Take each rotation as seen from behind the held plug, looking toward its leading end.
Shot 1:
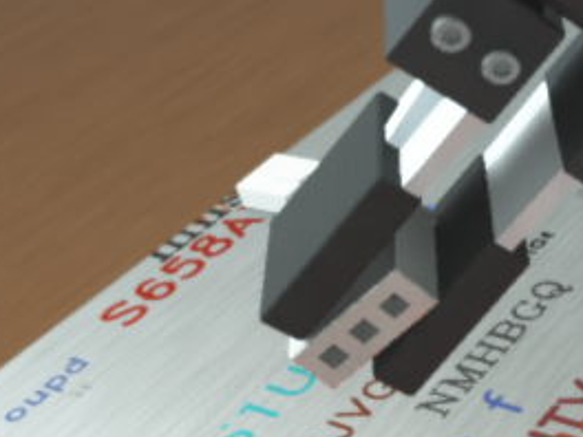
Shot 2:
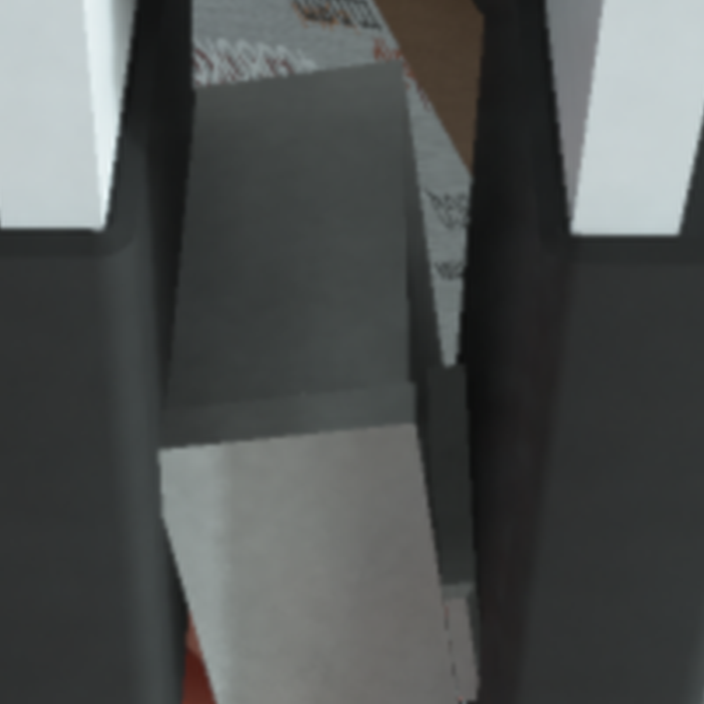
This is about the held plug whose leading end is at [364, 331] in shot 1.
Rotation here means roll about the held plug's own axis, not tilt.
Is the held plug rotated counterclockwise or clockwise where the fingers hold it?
Counterclockwise
